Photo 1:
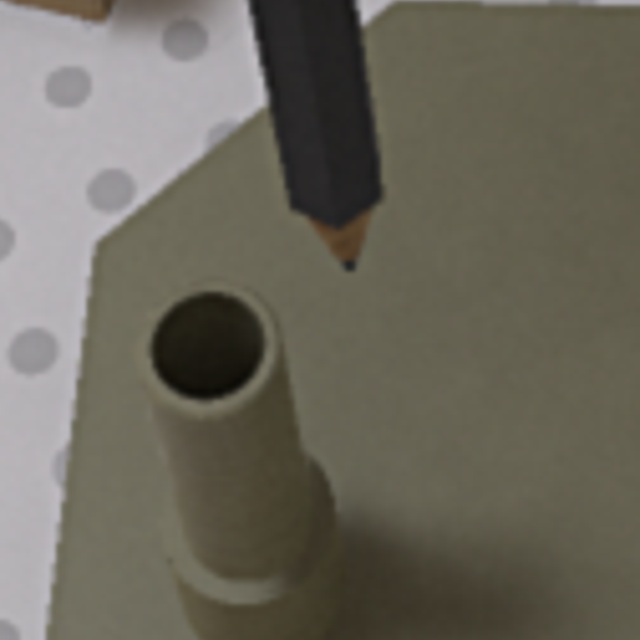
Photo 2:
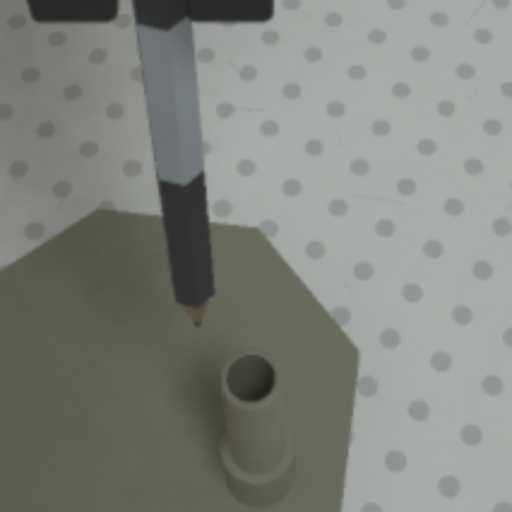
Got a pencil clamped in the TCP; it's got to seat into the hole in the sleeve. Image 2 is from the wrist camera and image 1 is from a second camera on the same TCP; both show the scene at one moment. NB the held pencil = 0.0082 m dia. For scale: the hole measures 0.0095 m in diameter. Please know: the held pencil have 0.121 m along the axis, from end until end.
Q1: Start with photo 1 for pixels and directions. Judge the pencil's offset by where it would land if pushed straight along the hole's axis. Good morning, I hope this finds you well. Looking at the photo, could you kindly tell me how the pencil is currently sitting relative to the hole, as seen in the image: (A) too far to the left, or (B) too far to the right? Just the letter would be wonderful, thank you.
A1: B
